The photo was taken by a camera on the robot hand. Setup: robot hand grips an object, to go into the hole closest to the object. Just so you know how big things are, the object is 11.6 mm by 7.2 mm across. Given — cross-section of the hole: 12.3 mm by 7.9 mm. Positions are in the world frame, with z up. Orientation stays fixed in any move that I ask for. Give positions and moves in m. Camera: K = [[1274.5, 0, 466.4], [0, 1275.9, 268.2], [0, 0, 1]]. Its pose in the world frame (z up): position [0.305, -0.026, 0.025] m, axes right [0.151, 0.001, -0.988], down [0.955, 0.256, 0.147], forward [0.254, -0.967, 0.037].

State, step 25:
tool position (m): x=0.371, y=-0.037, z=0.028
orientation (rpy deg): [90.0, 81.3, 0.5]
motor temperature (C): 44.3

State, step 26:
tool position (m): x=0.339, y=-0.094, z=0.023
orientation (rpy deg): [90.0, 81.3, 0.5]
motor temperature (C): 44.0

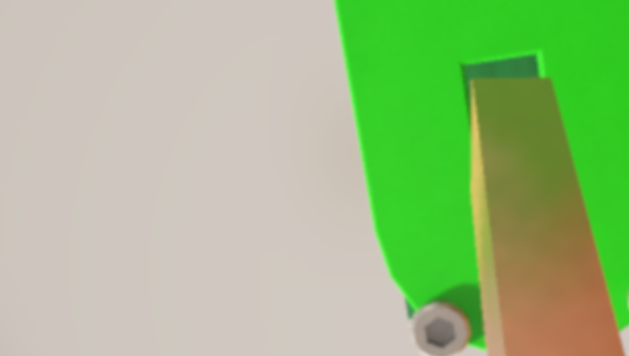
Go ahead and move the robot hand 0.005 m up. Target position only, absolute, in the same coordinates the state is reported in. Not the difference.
x=0.339, y=-0.094, z=0.028

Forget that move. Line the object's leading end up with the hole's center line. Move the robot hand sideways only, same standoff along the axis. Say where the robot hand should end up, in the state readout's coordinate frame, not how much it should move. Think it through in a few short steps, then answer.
Now at x=0.339, y=-0.094, z=0.023
Move by x=0.001, y=0.000, z=0.000
x: 0.339 + 0.001 = 0.340
y: -0.094 + 0.000 = -0.094
z: 0.023 + 0.000 = 0.023
Answer: x=0.340, y=-0.094, z=0.023
